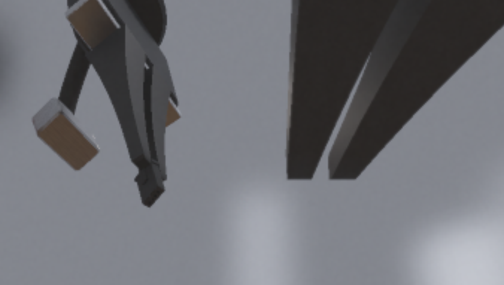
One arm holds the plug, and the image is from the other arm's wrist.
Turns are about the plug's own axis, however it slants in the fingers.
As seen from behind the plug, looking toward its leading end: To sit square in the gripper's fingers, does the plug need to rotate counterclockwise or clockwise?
counterclockwise
